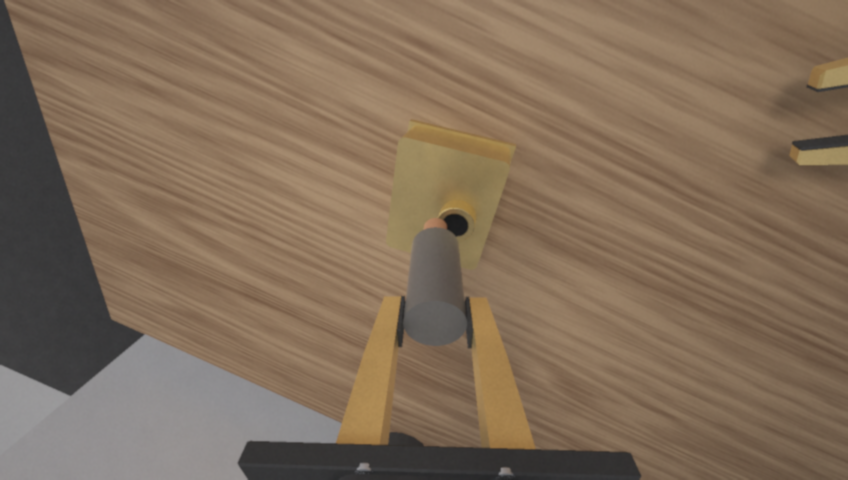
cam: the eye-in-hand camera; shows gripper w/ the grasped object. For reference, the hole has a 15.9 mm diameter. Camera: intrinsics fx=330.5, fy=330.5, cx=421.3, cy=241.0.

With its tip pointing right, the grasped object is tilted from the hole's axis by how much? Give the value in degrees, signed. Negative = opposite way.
-11.0
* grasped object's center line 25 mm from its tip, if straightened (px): (425, 250)
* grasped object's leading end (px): (435, 227)
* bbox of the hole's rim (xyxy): [442, 213, 468, 236]
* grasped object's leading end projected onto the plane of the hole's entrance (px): (437, 223)
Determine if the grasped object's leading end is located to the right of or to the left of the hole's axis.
left
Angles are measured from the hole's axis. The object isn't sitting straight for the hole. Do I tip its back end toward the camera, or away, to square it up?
Away
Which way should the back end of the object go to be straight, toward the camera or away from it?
Away from the camera, by 3.5°.
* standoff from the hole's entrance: 6 mm
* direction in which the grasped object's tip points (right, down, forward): [0.04, -0.54, 0.84]
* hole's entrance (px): (455, 225)
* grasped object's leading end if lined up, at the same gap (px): (453, 229)
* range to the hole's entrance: 20.2 cm
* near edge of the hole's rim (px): (459, 214)
